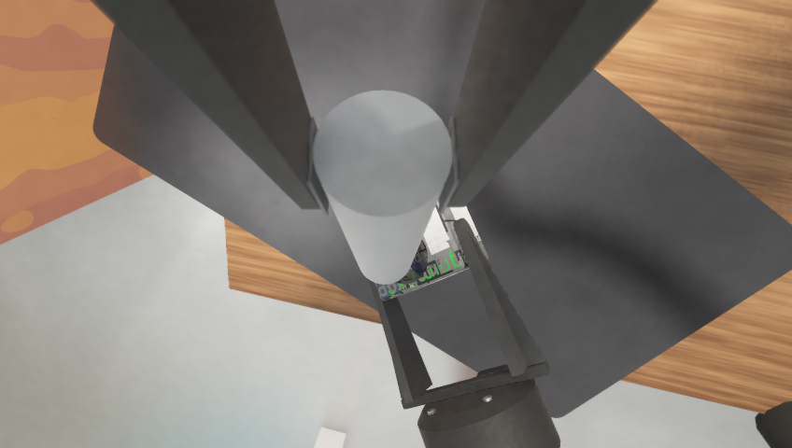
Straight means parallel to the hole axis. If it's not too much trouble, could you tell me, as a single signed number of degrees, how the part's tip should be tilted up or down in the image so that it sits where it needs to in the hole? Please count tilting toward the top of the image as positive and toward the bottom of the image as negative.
+10°
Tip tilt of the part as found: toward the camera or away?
As found, the tip is tilted 33° away from the camera.
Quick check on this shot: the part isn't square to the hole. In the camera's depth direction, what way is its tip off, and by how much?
Away from the camera, 33°
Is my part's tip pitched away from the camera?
Yes.
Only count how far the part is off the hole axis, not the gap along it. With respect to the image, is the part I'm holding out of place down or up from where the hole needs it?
up
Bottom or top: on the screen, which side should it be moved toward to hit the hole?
bottom
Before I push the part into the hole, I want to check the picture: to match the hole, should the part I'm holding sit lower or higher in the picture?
lower
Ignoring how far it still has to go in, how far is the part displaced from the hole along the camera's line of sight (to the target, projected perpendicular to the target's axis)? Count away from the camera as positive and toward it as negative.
+1.4 mm
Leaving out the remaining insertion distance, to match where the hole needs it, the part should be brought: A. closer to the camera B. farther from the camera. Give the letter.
A
